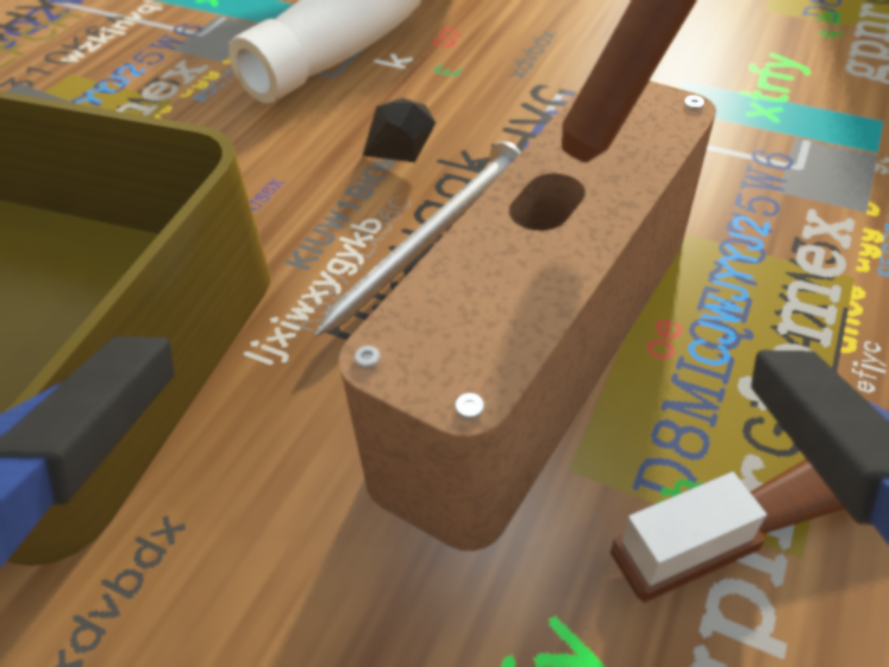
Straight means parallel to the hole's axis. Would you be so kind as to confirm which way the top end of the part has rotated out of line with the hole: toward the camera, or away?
Away
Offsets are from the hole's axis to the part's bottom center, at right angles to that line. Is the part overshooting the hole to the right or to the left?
right
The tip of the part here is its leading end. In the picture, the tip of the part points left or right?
left
